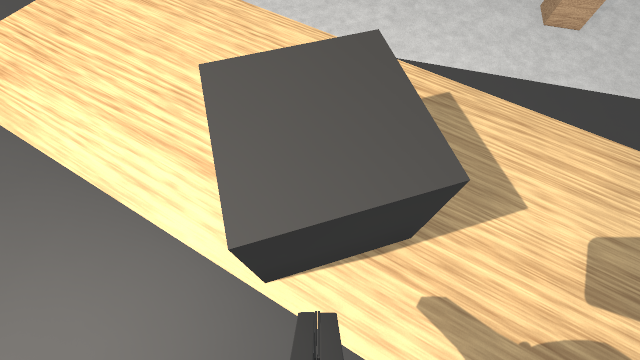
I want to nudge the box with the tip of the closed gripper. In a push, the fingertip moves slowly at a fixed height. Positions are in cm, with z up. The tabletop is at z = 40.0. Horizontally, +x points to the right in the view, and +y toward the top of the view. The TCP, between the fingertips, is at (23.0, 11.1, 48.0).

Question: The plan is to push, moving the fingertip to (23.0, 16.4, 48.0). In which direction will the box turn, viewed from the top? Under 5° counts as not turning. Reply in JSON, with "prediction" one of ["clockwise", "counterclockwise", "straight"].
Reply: {"prediction": "straight"}

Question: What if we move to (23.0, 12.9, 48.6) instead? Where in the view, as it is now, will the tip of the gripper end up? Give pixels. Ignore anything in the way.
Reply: (319, 263)

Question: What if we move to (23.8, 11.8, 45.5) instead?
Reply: (334, 303)

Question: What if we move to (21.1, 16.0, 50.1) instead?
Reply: (270, 173)

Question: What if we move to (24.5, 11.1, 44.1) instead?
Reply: (348, 321)
